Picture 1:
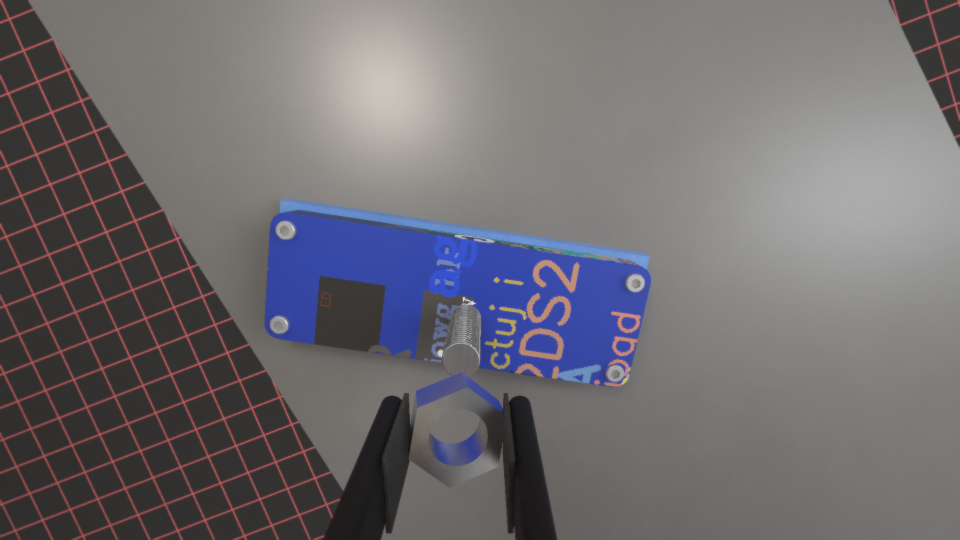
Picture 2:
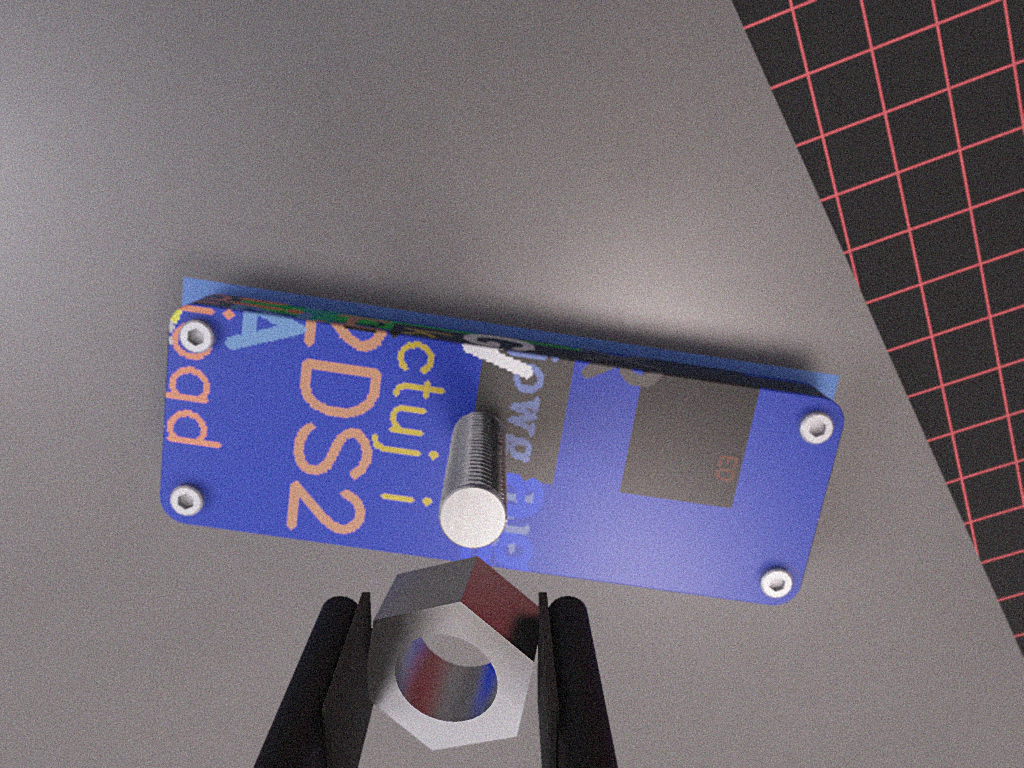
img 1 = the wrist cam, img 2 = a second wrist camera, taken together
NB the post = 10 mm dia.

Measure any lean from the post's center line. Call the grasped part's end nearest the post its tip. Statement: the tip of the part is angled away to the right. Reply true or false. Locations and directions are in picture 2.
true

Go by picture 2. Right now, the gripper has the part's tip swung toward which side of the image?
Right

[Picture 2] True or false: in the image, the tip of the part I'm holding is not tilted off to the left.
True

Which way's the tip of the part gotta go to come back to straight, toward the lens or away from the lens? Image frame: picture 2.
Away
